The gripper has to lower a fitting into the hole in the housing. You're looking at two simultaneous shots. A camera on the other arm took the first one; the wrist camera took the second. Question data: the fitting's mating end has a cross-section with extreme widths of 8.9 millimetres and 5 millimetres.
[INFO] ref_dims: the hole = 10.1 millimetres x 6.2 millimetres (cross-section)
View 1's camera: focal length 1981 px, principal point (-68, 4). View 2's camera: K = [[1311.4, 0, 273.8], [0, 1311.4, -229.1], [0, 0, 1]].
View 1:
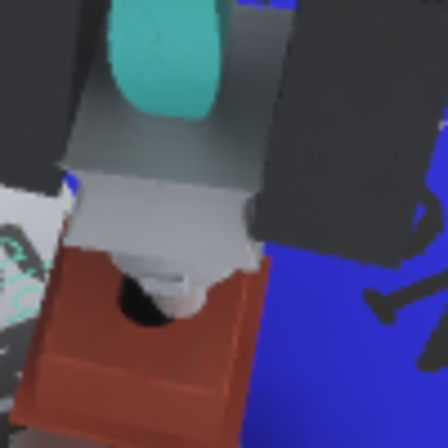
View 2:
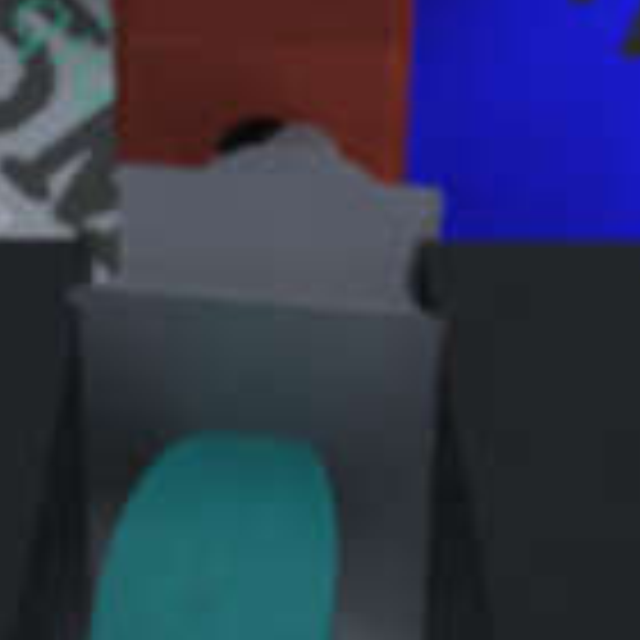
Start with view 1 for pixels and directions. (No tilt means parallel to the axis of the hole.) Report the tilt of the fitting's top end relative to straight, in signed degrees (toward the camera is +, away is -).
-3°
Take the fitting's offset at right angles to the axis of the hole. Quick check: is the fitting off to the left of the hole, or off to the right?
It's off to the right.
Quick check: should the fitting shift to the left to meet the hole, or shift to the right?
It should shift to the left.
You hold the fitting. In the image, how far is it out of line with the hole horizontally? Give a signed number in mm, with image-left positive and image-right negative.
-2.8 mm
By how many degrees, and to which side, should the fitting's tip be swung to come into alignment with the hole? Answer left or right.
7 degrees, left
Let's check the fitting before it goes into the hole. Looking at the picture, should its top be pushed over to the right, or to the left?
Right
